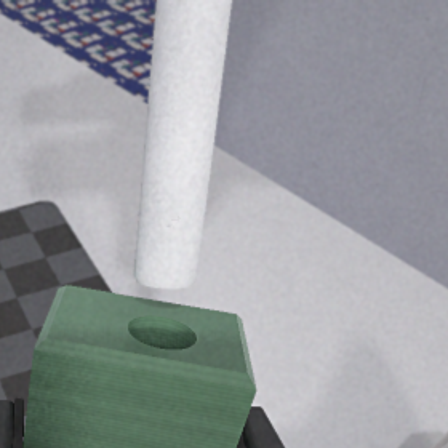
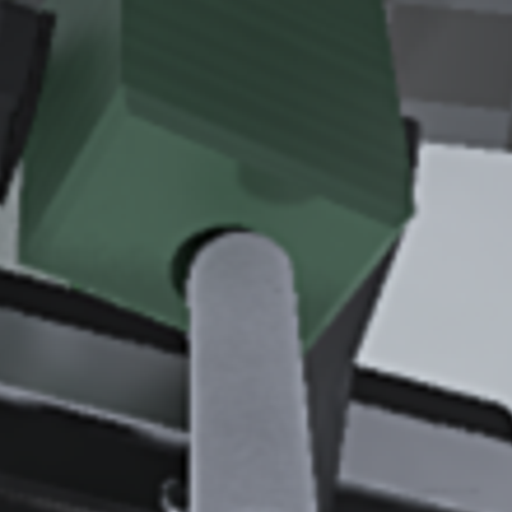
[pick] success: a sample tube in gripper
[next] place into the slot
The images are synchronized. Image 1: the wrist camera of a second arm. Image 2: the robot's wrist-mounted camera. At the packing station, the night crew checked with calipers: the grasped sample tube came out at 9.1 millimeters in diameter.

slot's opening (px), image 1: (161, 332)
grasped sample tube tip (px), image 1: (164, 281)
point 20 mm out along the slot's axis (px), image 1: (195, 195)
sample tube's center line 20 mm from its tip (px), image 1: (179, 134)
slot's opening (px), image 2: (223, 269)
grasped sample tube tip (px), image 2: (240, 274)
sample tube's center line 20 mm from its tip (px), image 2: (247, 394)
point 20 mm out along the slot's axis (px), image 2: (231, 419)
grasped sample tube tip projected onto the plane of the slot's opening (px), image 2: (238, 232)
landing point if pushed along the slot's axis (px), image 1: (155, 318)

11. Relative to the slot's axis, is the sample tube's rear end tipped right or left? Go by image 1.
left

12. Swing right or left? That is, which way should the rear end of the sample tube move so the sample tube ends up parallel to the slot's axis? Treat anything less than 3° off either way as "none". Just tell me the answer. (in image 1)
right

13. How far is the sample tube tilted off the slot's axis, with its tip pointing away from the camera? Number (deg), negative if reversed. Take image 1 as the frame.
-9

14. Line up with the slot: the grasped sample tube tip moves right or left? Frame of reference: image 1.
right

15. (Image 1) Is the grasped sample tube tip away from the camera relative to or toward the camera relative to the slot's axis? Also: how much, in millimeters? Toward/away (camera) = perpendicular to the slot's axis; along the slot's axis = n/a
away, 4 mm

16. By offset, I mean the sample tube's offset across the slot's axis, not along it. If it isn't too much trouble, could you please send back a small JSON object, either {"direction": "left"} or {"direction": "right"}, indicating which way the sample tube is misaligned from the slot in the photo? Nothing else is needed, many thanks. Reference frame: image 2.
{"direction": "right"}

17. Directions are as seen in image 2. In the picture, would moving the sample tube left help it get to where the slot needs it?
Yes

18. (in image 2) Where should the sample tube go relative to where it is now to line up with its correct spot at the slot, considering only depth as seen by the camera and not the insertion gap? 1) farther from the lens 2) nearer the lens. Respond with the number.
1

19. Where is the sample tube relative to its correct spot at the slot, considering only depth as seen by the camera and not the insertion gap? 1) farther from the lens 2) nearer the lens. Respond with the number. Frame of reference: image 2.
2
